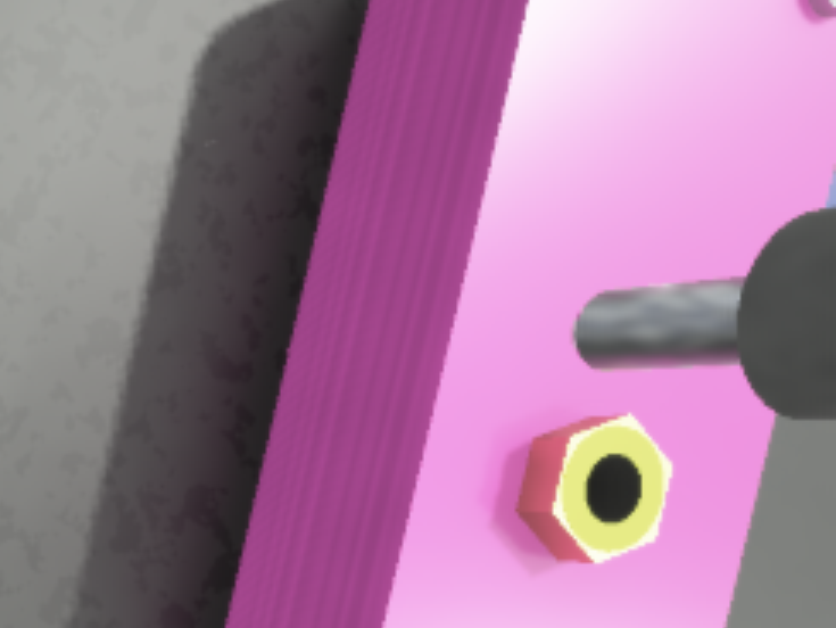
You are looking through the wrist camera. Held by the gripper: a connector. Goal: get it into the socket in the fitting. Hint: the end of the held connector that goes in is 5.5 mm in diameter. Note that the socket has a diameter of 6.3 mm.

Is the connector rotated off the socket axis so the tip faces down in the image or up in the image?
up
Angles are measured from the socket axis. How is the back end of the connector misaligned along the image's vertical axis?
Tilted down
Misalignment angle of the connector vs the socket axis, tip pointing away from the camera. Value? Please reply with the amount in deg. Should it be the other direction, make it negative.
-1
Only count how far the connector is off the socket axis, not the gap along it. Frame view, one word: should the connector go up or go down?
down
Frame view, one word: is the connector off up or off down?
up
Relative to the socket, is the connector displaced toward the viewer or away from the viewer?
Toward the viewer
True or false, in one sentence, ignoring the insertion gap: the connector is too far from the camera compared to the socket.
False, it is not too far from the camera.
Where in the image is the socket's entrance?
[613, 489]
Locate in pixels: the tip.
[593, 331]
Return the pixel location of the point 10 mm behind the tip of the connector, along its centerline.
[793, 317]
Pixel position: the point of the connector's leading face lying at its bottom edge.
[591, 359]
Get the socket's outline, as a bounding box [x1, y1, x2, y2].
[584, 453, 641, 524]
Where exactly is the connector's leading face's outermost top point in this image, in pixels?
[595, 303]
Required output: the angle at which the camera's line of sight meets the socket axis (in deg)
56
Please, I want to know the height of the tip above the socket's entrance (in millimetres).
16
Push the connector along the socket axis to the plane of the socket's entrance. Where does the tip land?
[365, 358]
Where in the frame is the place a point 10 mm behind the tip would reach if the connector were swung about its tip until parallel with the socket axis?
[792, 308]
